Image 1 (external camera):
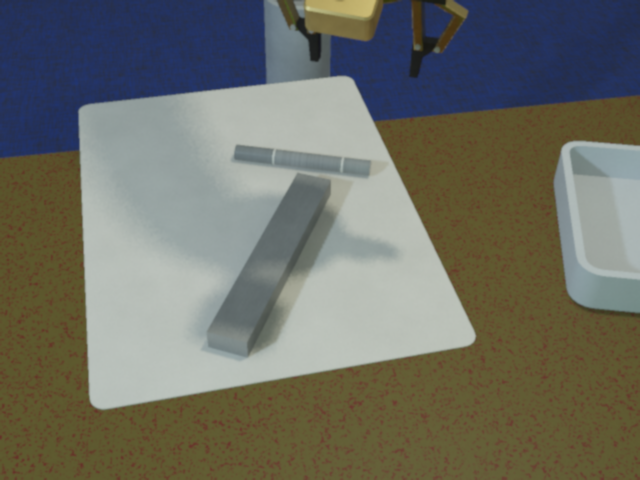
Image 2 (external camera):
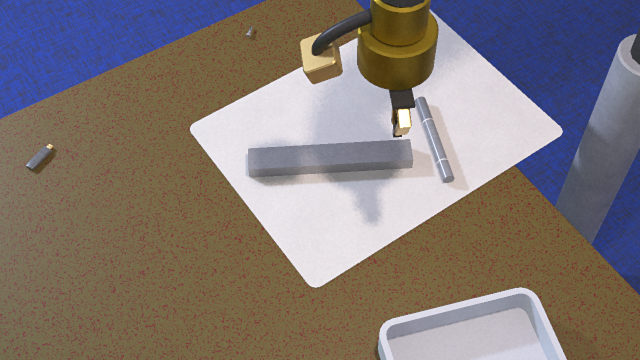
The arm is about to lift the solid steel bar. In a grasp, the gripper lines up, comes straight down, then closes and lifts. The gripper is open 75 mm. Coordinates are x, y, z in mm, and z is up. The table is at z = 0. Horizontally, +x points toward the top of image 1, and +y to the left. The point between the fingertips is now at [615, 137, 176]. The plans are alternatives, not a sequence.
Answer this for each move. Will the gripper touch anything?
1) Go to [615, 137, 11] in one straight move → Yes.
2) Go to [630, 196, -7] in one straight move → Yes.
